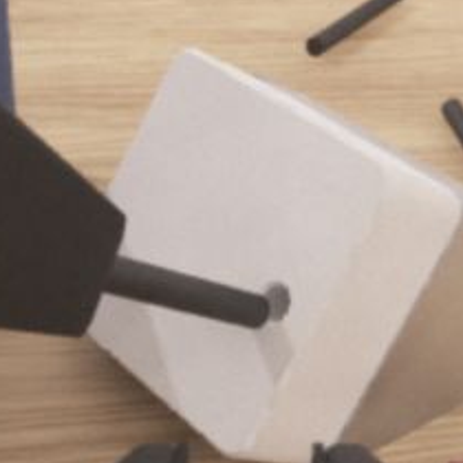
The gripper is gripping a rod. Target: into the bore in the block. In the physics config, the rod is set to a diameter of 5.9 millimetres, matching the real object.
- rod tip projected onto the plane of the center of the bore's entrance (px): (261, 313)
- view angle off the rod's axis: 40°
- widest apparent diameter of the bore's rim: 38 px
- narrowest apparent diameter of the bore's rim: 29 px
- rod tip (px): (256, 311)
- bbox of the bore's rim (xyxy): [258, 284, 288, 321]
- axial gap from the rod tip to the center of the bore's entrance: 1 mm
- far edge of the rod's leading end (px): (242, 308)
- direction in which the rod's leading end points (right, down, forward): [0.63, 0.15, 0.77]
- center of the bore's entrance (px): (273, 303)
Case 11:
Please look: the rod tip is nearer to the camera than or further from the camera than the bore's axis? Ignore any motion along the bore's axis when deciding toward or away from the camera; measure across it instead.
further
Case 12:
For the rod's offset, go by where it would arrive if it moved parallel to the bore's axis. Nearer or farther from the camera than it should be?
farther
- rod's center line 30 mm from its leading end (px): (127, 278)
